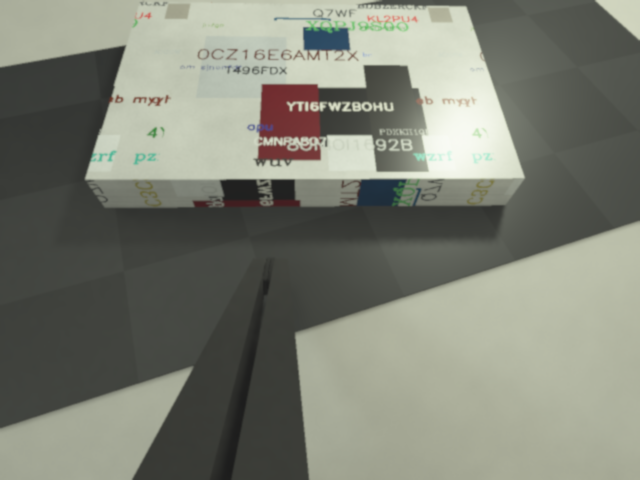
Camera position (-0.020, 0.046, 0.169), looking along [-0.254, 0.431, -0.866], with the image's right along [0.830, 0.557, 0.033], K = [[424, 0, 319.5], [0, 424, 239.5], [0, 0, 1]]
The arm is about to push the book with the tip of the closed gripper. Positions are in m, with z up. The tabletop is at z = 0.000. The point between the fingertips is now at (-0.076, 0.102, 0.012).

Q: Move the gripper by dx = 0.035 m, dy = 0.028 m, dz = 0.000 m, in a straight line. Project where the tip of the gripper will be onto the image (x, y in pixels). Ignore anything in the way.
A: (379, 258)

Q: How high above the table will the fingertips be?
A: 0.012 m

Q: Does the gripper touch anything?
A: No.
